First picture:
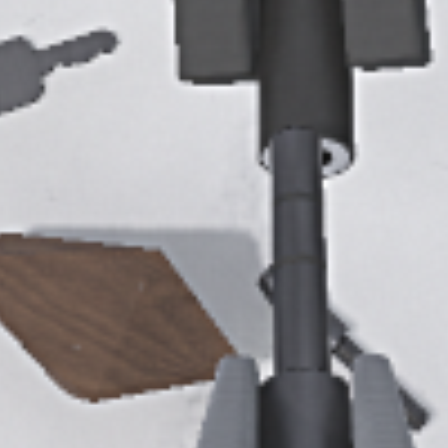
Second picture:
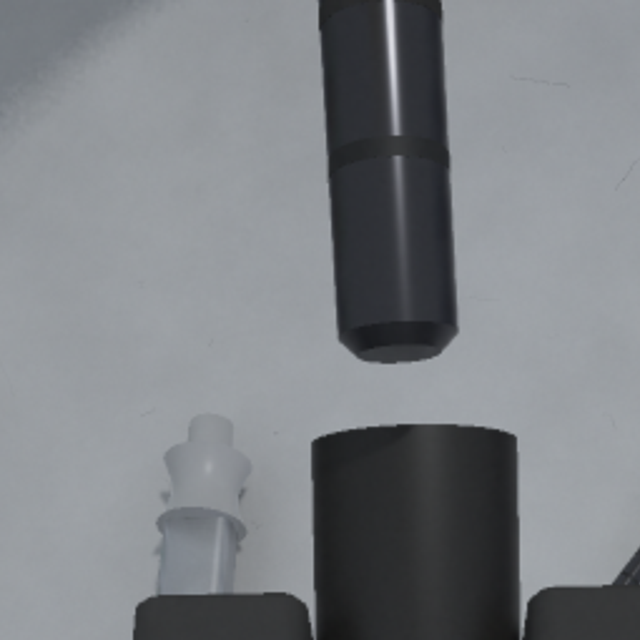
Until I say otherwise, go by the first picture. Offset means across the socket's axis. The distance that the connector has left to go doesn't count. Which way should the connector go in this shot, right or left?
It should go right.
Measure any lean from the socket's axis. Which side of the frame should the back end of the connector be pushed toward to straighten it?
Left
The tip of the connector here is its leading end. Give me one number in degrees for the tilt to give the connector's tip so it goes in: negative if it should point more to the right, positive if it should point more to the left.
-2°
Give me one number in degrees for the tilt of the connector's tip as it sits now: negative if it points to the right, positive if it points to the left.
+2°
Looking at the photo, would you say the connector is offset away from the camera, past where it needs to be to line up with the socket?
No
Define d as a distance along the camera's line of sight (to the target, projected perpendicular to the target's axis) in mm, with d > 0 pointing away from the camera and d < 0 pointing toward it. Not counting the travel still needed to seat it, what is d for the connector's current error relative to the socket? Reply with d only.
-11.6
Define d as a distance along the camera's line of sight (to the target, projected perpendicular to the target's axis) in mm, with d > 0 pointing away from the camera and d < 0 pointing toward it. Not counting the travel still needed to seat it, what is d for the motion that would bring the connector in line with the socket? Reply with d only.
11.6
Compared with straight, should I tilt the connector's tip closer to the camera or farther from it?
Closer to the camera.
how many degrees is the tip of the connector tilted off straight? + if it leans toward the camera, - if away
-2°
